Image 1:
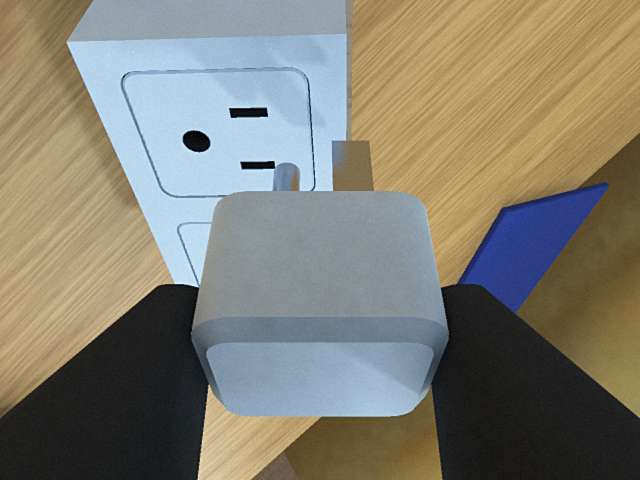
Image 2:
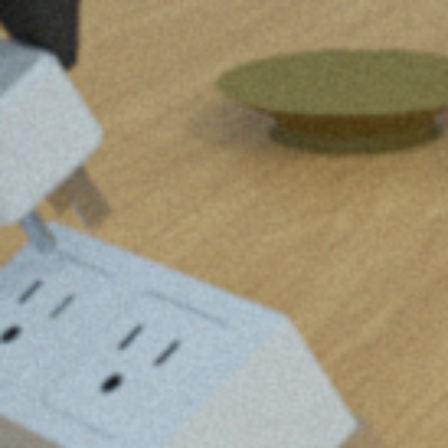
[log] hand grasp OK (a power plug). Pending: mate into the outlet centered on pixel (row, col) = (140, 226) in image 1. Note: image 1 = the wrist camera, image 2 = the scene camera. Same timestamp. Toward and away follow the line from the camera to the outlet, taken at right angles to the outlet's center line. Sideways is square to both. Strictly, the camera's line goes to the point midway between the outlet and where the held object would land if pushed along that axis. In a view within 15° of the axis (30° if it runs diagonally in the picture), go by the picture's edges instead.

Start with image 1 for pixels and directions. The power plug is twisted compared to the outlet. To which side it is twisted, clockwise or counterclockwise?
Clockwise
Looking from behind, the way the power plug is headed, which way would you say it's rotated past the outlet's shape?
Clockwise.
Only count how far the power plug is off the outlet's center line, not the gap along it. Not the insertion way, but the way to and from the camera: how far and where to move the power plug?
3.3 mm farther from the camera
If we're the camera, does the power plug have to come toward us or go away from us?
away from us
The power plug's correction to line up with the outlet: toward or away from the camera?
Away
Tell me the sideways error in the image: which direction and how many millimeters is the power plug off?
Right, 17.6 mm
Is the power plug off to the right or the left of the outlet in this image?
The right
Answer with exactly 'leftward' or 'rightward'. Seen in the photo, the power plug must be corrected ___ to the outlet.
leftward
